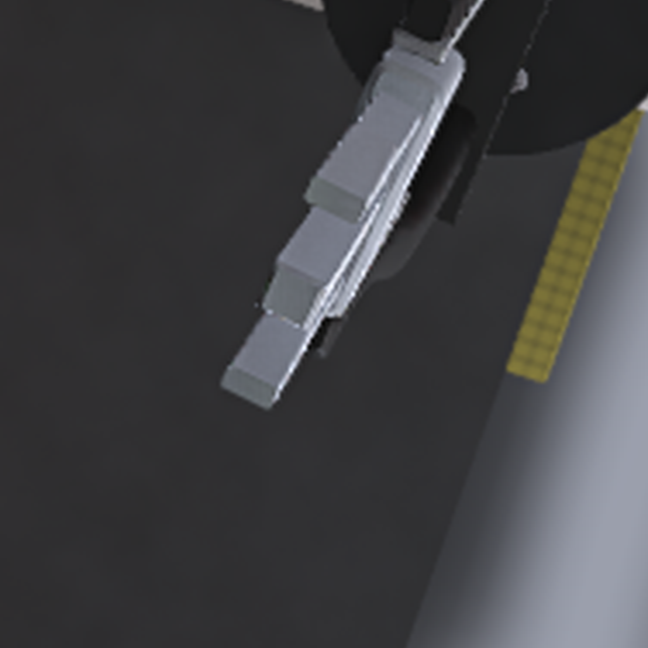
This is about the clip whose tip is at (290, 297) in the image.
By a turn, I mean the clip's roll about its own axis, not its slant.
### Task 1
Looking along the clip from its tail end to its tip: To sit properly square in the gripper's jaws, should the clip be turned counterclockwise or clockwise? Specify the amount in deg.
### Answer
3.9° clockwise

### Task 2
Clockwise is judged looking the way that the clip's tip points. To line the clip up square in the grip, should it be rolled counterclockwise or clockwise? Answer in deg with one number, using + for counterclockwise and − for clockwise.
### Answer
-3.9
